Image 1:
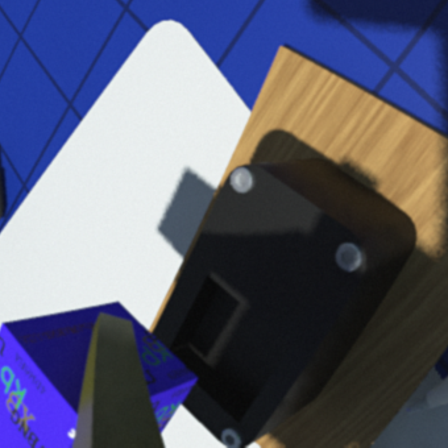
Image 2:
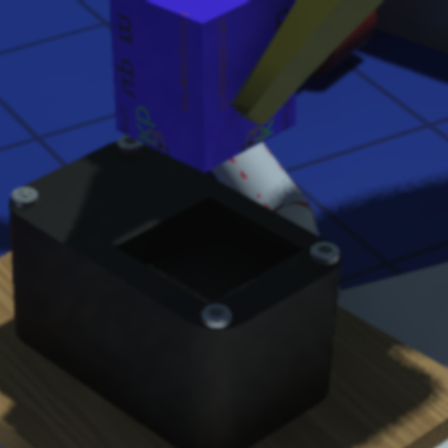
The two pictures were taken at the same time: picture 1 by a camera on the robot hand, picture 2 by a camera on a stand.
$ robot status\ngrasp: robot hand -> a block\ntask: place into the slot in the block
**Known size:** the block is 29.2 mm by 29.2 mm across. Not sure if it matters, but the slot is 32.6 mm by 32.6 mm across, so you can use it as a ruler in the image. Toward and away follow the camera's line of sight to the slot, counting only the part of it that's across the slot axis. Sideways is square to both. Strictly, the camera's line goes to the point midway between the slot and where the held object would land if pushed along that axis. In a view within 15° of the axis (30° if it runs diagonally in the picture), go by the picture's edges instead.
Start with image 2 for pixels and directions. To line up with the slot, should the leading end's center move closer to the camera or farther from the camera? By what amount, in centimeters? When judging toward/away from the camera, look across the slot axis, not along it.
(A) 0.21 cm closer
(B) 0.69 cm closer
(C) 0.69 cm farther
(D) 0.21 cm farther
D
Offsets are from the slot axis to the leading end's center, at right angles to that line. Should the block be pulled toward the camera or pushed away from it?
pushed
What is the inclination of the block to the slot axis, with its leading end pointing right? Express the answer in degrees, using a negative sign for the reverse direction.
3
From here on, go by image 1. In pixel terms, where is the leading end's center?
x=132, y=379
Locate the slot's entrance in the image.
x=223, y=350
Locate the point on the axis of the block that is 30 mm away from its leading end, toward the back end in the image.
x=40, y=409
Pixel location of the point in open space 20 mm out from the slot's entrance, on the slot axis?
x=179, y=370
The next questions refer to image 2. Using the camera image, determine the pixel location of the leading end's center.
x=205, y=127
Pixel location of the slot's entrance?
x=209, y=248
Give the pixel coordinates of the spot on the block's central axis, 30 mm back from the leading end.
x=203, y=7
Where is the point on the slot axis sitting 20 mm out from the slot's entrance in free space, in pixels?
x=211, y=178
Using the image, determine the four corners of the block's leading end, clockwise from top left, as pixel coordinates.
x=116, y=130, x=205, y=85, x=295, y=124, x=205, y=172
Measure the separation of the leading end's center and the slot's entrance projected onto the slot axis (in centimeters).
3.52 cm
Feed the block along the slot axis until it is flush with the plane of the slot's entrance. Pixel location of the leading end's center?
x=201, y=252
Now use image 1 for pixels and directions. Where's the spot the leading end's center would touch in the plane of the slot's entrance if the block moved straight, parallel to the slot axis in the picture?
x=216, y=344
